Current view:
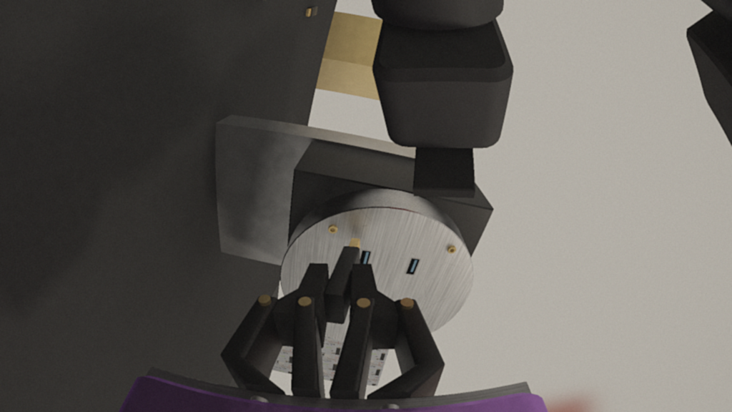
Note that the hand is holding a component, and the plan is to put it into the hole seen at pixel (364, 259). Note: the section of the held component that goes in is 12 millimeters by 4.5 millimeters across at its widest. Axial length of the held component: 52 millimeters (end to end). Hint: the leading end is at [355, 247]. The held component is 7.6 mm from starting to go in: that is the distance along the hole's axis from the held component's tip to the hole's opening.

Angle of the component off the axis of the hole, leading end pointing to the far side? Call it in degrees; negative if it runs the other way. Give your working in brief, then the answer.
If it were straight, the component would be seen about 37° from end-on
It's seen about 30° from end-on
Its back end leans 37 - 30 = 7° to the near side, so its leading end points to the far side
So: 7

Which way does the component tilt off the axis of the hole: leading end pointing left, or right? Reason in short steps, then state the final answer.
Leading end at [355, 247]
50 mm back along its center line: [334, 307]
If it were straight, that would be at [350, 320]
The difference has a component of 16.3 px left
At about 2.48 px/mm, that's 16.3 / 2.48 = 6.6 mm
Its back end leans asin(6.6 / 50) = 8° that way, so its leading end points right
So: right

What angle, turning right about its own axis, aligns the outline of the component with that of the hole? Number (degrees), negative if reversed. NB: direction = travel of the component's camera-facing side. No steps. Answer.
12

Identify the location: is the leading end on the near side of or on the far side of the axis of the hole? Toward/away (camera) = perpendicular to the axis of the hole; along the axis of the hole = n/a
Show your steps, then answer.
Leading end at [355, 247], hole at [364, 259]
Gap along the axis ≈ 7.6 mm
Pushed straight in, it lands at [356, 239]
Its miss has a component of 18.9 px to the near side
Scale that way ≈ 1.38 px/mm
Offset = 18.9 / 1.38 = 13.7 mm
So: near side

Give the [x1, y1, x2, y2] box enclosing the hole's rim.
[358, 249, 371, 267]

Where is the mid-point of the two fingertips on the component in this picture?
[341, 281]

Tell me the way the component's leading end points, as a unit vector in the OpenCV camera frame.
[0.14, -0.35, 0.93]

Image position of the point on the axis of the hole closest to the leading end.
[364, 267]
